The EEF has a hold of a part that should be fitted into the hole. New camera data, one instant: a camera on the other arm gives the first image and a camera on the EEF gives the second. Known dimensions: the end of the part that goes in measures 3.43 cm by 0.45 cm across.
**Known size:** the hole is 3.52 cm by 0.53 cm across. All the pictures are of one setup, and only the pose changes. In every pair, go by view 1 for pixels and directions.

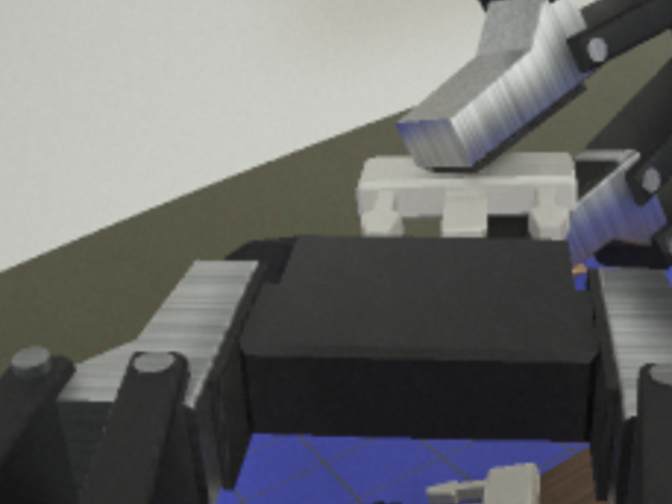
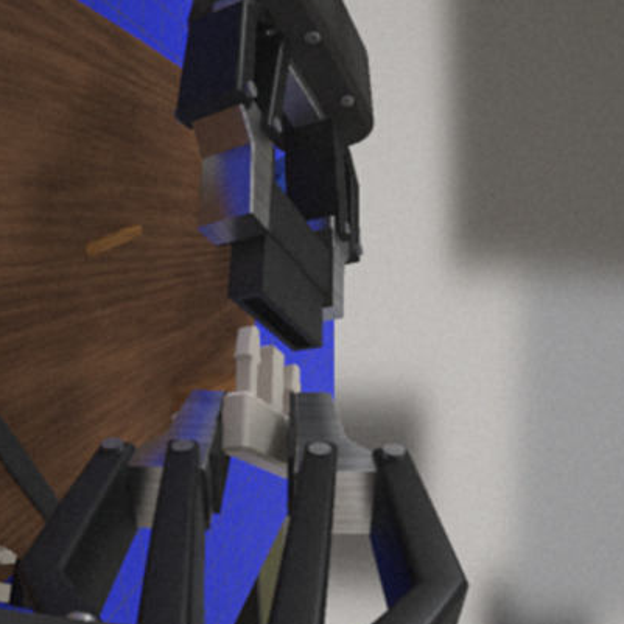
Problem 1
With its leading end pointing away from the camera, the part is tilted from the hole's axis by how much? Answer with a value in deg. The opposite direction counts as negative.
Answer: 0

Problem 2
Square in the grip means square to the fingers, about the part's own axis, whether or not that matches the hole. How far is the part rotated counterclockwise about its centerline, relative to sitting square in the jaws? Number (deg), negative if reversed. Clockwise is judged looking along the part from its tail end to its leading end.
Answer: 22
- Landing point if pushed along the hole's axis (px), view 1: (461, 267)

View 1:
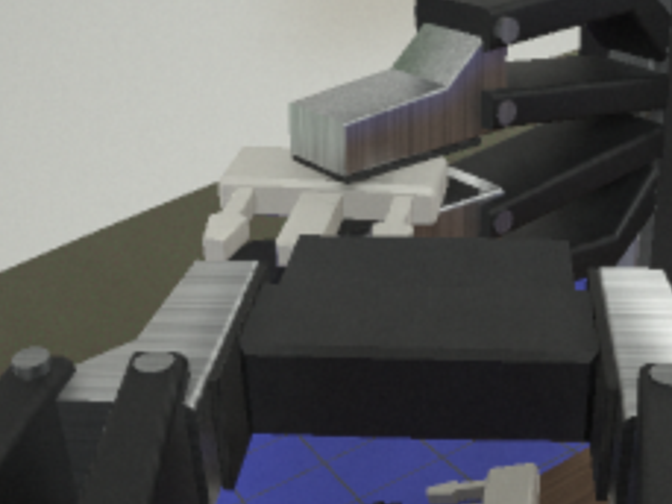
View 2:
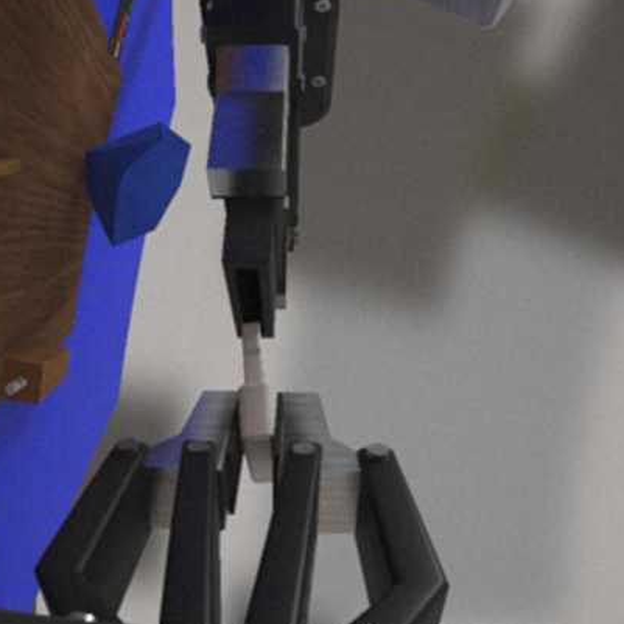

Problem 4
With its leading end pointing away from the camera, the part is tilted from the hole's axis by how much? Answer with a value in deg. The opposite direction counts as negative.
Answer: 7

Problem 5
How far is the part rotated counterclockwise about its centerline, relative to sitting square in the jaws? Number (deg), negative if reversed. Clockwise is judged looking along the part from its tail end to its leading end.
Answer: 0
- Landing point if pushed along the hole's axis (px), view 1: (293, 266)

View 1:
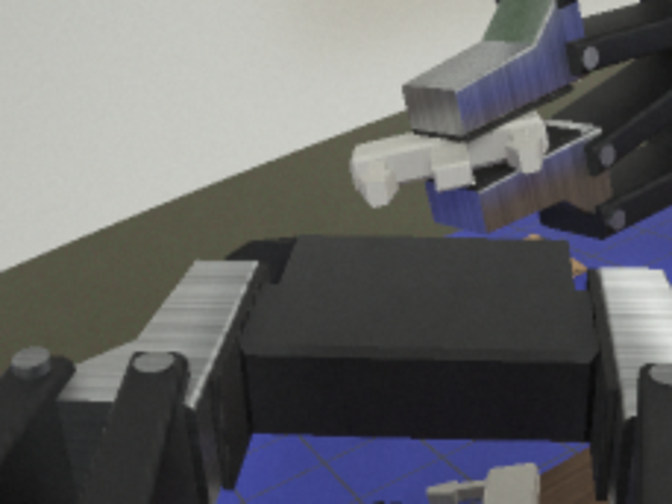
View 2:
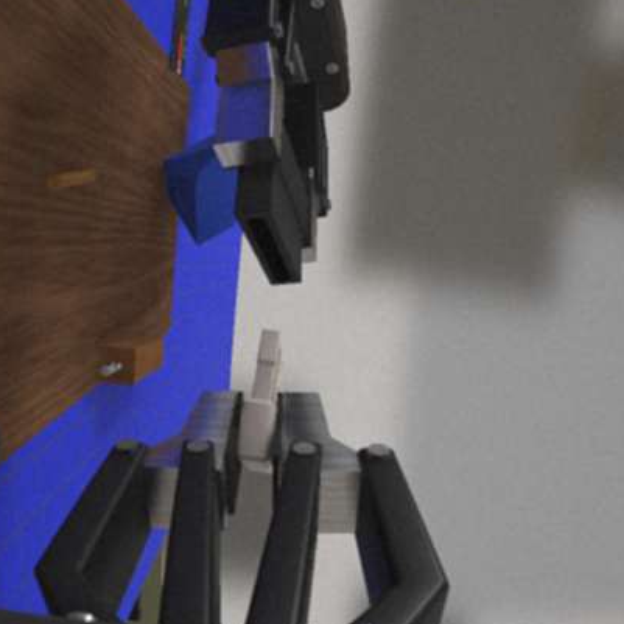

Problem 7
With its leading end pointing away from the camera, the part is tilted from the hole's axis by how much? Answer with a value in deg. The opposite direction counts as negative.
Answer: -8

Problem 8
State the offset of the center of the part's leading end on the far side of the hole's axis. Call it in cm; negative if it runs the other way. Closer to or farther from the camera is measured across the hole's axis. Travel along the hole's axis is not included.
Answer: -0.27

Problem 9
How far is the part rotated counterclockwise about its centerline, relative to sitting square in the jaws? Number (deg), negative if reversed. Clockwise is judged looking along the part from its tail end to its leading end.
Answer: 0
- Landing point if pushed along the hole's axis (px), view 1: (445, 252)
